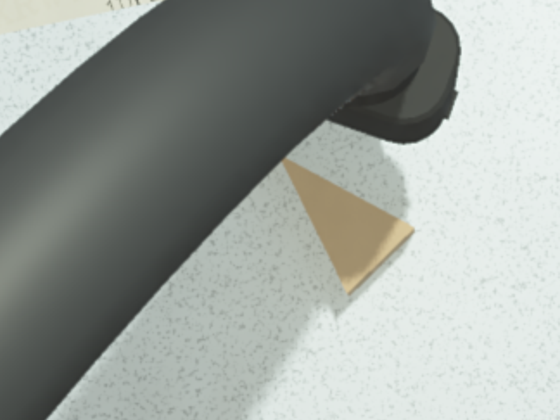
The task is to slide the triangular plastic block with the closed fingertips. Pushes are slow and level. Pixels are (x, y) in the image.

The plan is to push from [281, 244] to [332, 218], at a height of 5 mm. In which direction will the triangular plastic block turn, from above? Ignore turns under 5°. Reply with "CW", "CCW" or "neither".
CW
